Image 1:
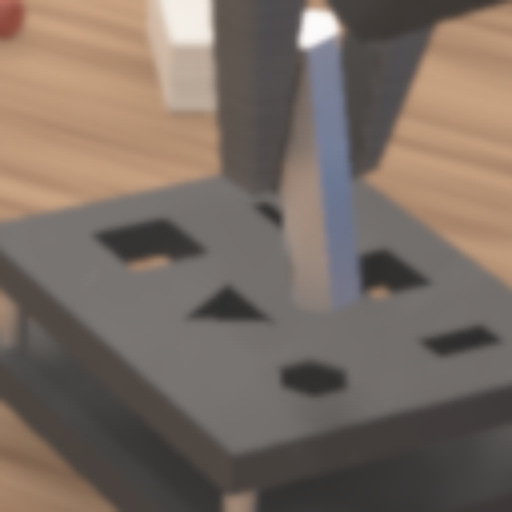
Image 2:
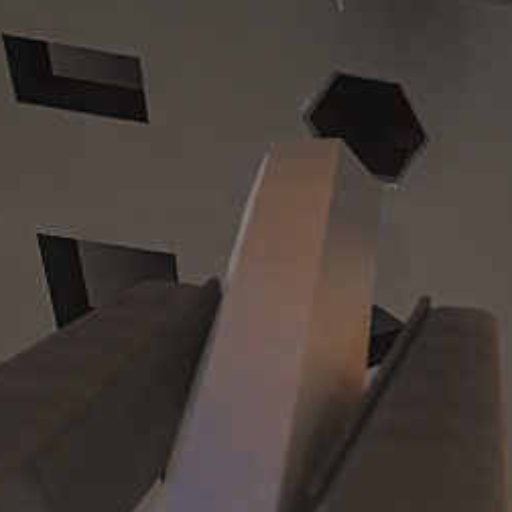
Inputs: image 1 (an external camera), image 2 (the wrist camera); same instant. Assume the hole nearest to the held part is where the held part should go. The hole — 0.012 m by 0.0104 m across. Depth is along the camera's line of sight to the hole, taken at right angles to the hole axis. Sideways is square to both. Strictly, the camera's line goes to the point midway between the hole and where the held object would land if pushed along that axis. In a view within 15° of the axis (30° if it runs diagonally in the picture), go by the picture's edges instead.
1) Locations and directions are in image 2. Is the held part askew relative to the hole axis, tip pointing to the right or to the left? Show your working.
Tip at (317, 190)
30 mm back along its center line: (276, 399)
If it were straight, that would be at (199, 387)
The difference has a component of 72.7 px to the right
At about 15.6 px/mm, that's 72.7 / 15.6 = 4.7 mm
Its tail end leans asin(4.7 / 30) = 9° that way, so its tip points to the left
=> left

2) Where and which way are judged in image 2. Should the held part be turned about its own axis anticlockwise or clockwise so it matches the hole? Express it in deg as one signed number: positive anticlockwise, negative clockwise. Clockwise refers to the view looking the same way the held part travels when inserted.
-8

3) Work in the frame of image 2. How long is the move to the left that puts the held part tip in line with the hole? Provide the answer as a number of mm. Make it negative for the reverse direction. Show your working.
Tip at (317, 190), hole at (367, 129)
Gap along the axis ≈ 15.0 mm
Pushed straight in, it lands at (355, 126)
Its miss has a component of 11.1 px to the left
Scale that way ≈ 10.39 px/mm
Offset = 11.1 / 10.39 = 1.1 mm
=> -1.1
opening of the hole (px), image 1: (312, 377)
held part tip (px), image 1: (325, 293)
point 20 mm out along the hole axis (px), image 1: (321, 266)
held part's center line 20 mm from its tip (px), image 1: (315, 184)
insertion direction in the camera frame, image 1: [-0.03, 0.83, 0.55]
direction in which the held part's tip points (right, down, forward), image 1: [0.12, 0.79, 0.60]
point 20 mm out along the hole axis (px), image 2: (315, 219)
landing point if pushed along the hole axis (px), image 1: (319, 376)

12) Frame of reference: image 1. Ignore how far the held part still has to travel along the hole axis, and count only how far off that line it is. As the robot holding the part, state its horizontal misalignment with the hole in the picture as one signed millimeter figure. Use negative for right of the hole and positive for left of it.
-1.0 mm
